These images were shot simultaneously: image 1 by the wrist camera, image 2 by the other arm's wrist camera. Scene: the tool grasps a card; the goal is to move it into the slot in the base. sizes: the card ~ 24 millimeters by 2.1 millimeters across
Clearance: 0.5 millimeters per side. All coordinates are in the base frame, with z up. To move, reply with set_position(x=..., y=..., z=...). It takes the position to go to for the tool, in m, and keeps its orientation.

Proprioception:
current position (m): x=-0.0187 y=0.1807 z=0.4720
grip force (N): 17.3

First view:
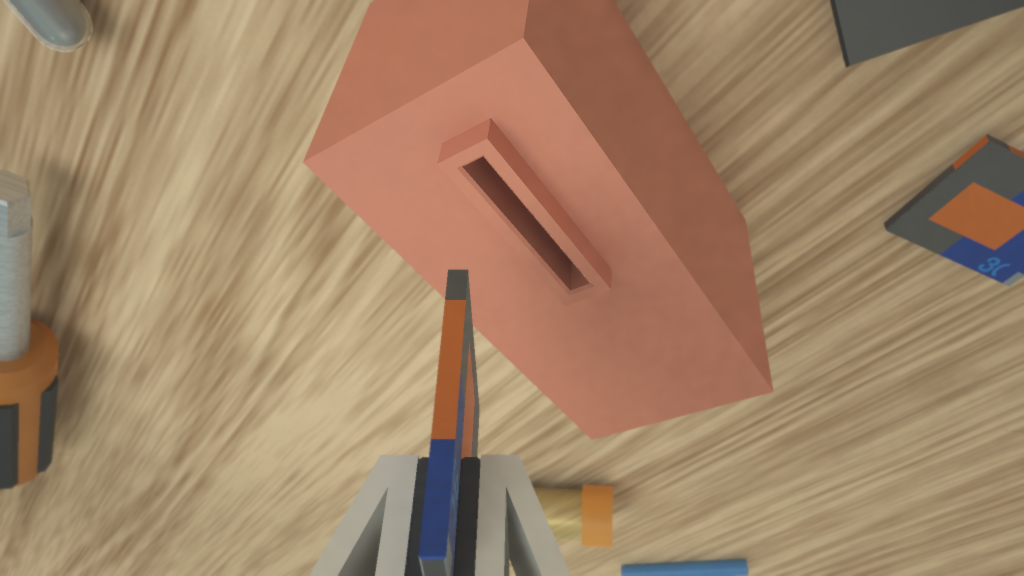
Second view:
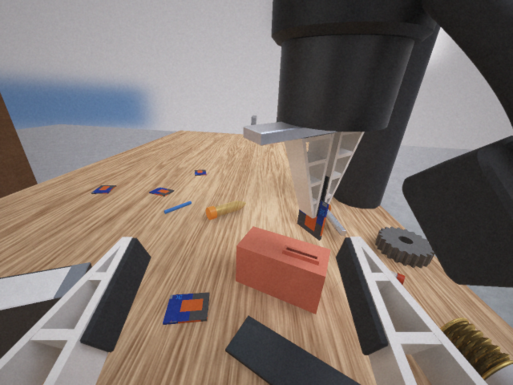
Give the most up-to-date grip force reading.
17.3 N
